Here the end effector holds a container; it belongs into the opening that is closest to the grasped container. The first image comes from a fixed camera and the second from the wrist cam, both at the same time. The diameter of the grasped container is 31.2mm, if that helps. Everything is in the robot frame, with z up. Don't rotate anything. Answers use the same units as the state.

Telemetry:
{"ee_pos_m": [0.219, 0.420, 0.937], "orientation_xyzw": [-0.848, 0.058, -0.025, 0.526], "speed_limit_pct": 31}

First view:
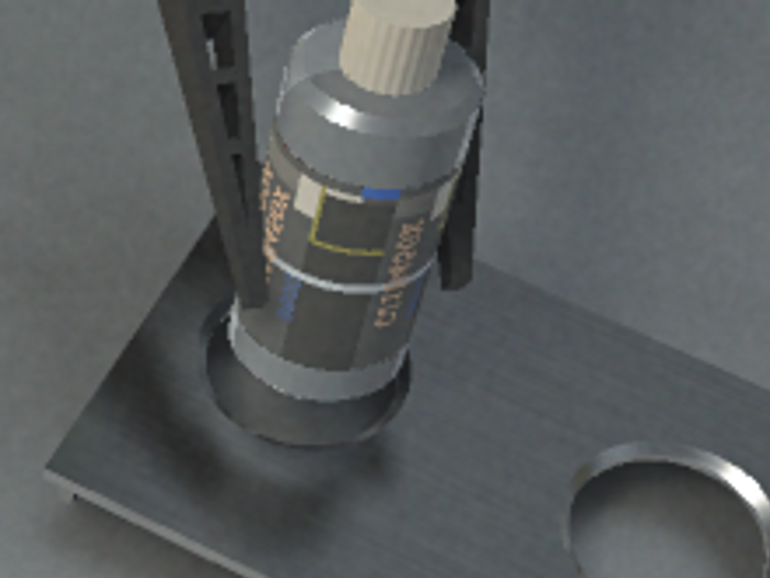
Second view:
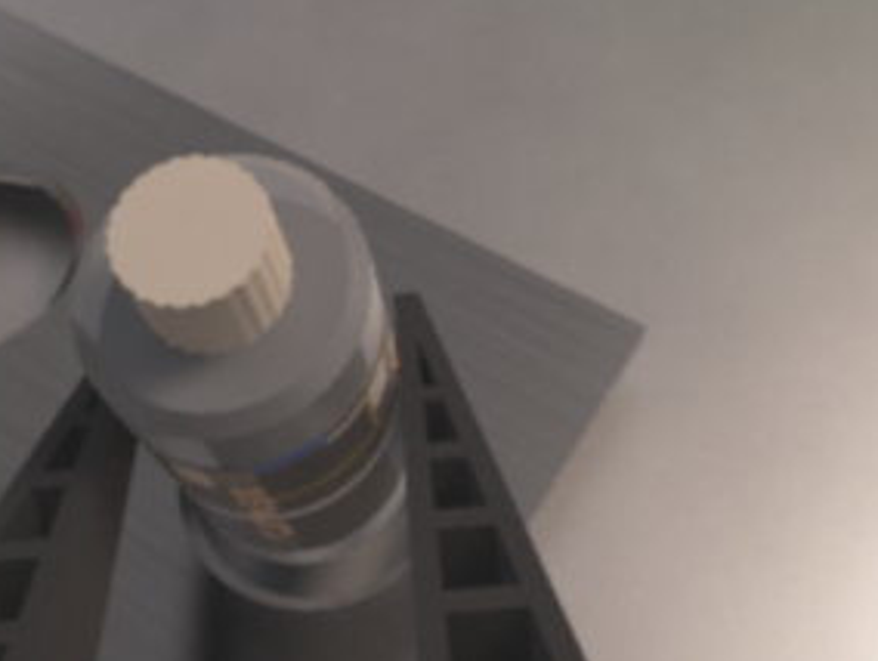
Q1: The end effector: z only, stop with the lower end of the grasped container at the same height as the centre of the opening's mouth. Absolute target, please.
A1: [0.219, 0.420, 0.932]
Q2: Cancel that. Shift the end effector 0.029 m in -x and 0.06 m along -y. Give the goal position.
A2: [0.190, 0.360, 0.937]
